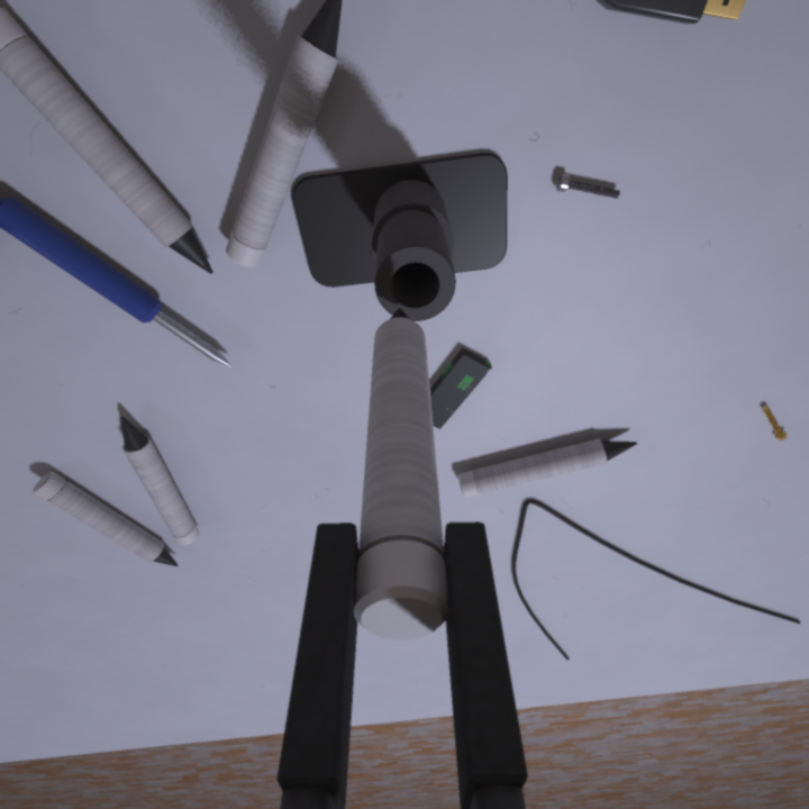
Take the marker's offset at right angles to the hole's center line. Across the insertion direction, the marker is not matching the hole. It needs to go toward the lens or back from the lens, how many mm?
Toward the lens, 6.1 mm.
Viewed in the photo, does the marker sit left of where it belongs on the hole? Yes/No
Yes
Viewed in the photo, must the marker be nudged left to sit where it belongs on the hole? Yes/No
No
